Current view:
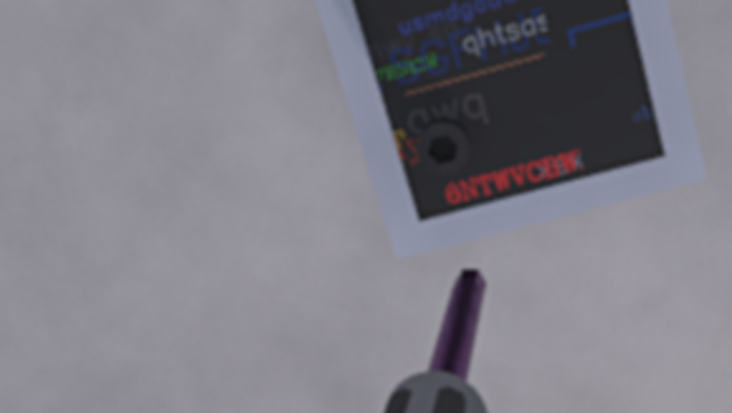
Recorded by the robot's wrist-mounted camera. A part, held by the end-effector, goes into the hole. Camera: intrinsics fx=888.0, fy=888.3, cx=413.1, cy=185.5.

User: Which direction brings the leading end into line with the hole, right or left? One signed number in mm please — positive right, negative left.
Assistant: -8.9
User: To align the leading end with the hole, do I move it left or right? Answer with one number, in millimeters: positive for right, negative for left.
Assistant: -8.9
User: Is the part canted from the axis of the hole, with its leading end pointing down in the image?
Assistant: No
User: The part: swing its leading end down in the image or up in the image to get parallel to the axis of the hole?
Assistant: Down
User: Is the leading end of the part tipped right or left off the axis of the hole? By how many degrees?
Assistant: Right, 5 deg
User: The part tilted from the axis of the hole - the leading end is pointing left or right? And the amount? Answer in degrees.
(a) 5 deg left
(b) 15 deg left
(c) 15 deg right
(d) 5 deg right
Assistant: d
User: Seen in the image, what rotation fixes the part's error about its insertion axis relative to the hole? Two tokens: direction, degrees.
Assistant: anticlockwise 17
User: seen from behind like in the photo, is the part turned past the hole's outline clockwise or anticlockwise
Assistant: clockwise
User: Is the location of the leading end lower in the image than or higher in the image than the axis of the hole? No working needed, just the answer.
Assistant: Lower
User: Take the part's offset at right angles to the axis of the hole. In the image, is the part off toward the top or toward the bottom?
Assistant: Bottom
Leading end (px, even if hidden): (470, 281)
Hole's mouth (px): (442, 149)
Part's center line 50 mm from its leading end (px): (450, 363)
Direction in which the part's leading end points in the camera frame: [0.15, -0.26, 0.95]
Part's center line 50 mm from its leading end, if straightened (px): (469, 358)
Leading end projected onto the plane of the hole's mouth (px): (471, 249)
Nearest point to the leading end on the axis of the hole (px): (439, 170)
